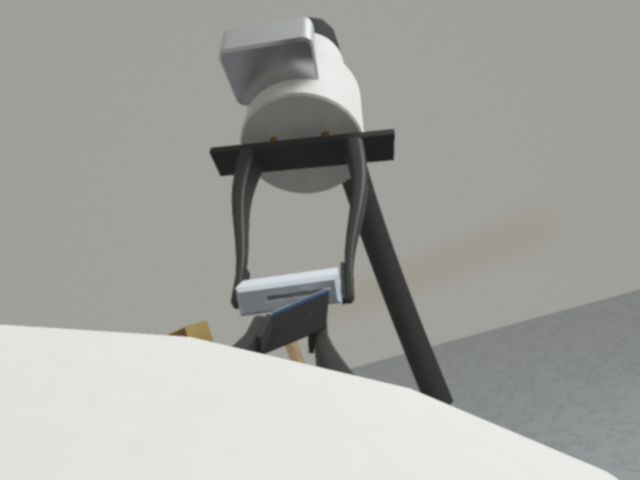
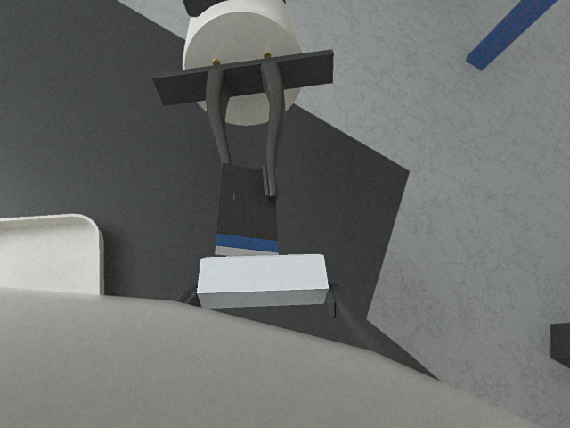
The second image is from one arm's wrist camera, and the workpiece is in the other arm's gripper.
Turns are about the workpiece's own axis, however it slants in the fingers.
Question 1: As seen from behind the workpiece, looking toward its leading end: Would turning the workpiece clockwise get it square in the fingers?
Yes
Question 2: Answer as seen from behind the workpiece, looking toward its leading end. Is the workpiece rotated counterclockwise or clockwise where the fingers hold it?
Counterclockwise
